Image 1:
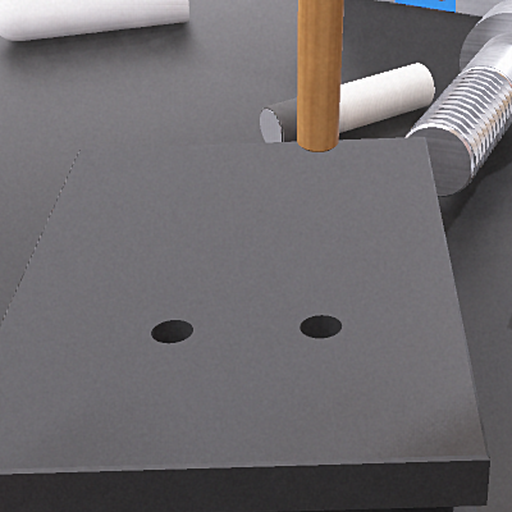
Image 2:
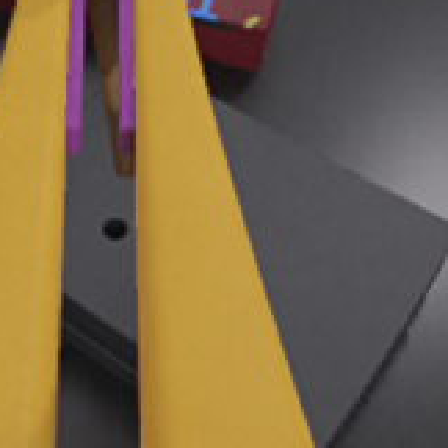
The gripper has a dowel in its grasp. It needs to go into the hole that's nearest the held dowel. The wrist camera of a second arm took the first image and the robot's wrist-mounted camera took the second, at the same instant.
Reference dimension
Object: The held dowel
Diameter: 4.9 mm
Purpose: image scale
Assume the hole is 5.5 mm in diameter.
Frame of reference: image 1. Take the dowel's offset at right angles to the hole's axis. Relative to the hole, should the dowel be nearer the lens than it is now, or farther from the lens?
Nearer

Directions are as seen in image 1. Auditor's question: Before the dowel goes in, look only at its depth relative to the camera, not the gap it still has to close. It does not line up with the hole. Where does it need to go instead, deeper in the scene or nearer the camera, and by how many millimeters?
Nearer the camera, 2.9 mm

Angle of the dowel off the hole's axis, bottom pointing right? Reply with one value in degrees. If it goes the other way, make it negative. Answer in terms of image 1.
-3

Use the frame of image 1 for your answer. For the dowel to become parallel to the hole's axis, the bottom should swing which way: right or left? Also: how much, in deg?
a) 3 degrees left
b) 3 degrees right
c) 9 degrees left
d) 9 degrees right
b

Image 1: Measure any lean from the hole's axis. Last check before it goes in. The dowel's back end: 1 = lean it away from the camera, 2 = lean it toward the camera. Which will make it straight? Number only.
1

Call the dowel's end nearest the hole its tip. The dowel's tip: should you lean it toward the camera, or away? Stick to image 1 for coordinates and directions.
toward
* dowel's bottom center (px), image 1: (317, 144)
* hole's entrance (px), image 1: (320, 326)
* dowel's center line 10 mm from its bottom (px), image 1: (319, 63)
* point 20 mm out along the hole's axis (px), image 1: (314, 185)
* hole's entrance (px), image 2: (115, 229)
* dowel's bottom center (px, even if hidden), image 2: (128, 169)
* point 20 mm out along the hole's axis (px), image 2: (117, 172)
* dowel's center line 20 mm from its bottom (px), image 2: (118, 98)
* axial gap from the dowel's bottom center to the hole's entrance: 23.9 mm
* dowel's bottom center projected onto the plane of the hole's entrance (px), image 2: (125, 238)
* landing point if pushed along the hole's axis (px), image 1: (325, 314)

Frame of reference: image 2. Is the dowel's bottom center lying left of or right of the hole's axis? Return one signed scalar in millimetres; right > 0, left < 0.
2.0

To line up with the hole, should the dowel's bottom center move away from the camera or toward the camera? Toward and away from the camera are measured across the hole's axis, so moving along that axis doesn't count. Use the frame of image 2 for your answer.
away

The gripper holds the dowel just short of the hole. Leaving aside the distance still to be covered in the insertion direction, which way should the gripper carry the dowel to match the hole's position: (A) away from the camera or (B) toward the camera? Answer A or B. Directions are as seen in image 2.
A
